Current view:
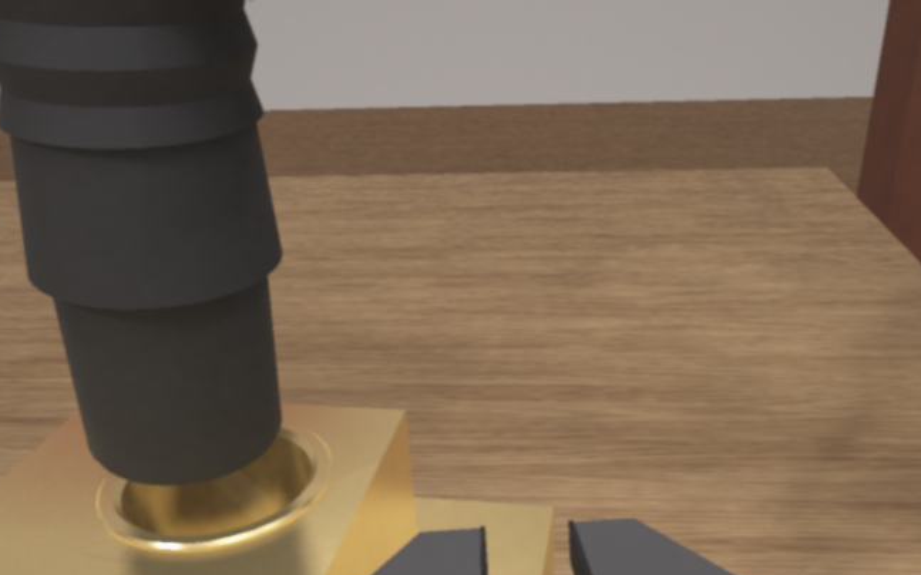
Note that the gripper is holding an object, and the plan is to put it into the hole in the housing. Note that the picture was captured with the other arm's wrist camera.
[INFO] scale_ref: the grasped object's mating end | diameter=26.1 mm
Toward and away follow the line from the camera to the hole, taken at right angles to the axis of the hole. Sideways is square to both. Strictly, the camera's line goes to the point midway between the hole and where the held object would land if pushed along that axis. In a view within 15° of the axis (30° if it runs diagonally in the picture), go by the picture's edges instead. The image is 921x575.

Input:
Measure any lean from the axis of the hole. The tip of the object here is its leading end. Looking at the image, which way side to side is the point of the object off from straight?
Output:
Left

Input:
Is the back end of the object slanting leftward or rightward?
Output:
It slants rightward.

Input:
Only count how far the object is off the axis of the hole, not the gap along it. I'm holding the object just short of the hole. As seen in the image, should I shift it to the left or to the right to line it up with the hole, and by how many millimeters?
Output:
To the right, 2.5 mm

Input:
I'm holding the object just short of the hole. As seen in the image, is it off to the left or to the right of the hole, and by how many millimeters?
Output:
To the left, 2.5 mm

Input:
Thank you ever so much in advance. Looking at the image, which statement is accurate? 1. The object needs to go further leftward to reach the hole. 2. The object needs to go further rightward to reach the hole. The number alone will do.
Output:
2

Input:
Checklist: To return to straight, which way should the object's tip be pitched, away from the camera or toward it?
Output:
The tip should be pitched 3.5° toward the camera.
